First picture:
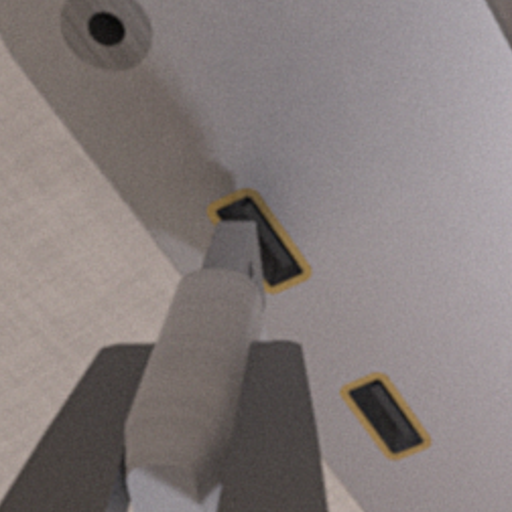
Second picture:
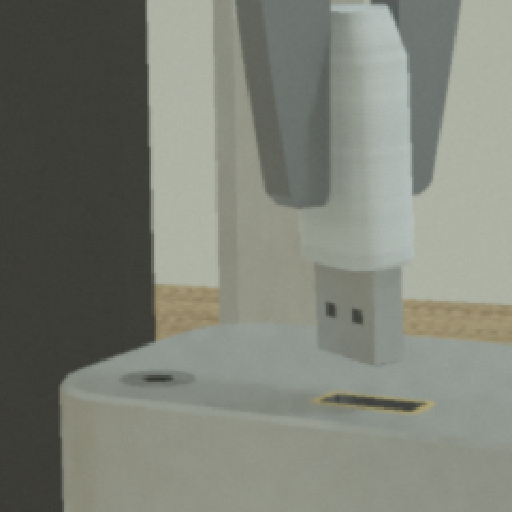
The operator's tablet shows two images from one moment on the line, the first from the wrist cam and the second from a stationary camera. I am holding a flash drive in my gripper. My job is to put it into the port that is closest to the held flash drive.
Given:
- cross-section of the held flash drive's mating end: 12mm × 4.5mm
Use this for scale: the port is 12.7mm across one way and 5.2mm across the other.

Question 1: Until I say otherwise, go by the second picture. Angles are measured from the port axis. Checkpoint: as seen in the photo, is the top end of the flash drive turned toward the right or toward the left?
left
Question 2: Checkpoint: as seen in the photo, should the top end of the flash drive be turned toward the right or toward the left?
right
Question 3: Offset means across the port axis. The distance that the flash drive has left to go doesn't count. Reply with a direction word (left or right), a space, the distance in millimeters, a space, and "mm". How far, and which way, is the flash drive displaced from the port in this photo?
left 1.5 mm
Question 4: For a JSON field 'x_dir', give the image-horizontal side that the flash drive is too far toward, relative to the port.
left
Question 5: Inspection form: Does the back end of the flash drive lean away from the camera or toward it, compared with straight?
The back end leans 2.1° toward the camera.
